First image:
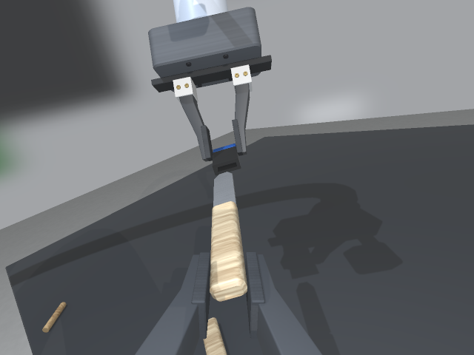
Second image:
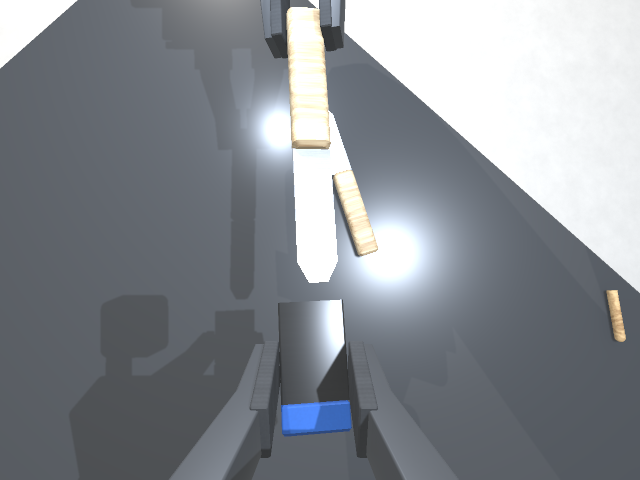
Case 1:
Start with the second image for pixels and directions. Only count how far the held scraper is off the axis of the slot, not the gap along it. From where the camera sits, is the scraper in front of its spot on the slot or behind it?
behind
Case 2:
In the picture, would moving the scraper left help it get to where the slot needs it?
Yes
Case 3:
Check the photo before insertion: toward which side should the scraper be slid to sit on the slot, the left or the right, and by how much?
The left, 3.7 mm
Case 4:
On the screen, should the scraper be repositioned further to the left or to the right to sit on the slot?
It should be repositioned further to the left.
